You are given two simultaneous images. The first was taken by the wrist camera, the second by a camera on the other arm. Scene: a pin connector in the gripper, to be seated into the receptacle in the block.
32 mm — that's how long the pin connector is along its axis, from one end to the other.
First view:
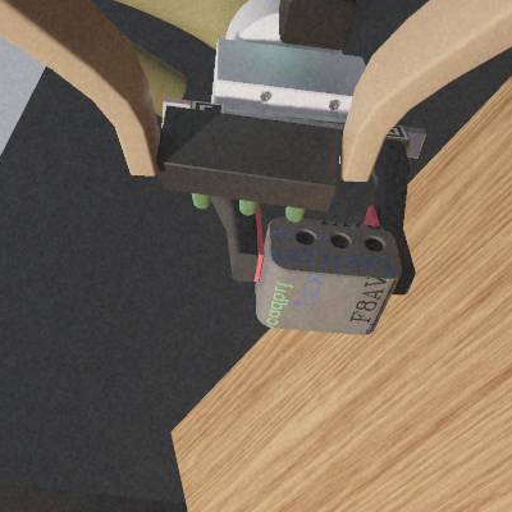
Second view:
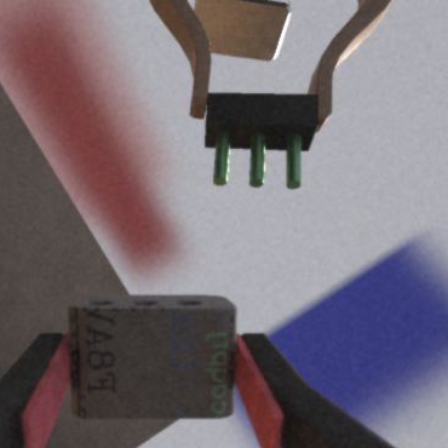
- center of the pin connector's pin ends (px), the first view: (248, 206)
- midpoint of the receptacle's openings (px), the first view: (340, 240)
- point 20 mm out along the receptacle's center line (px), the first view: (356, 193)
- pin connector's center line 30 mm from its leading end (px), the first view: (250, 151)
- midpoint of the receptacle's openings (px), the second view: (144, 302)
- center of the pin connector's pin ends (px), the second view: (256, 183)
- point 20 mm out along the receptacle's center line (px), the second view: (144, 228)
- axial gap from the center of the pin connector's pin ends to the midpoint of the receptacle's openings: 36 mm
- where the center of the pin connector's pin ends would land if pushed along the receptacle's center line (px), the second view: (252, 289)
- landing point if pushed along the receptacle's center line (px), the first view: (232, 298)

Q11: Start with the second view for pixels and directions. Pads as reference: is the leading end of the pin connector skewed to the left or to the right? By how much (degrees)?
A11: 0.0 degrees

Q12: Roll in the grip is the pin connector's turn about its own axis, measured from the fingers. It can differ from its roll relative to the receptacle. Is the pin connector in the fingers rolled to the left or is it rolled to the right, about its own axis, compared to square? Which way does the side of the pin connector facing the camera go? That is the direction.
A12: left

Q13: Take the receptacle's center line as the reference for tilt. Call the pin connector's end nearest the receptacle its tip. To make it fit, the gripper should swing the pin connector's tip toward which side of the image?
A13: Right

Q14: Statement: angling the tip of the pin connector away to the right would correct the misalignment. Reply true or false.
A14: true

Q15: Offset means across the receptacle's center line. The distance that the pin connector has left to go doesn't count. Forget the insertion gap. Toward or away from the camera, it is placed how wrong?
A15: Too far away from the camera

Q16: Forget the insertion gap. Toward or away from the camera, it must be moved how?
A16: Toward the camera

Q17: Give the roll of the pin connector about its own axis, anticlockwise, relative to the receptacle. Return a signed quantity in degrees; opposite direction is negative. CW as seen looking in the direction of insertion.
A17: -6.9

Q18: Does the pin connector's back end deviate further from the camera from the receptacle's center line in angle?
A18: yes

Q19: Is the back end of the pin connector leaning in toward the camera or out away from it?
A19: away
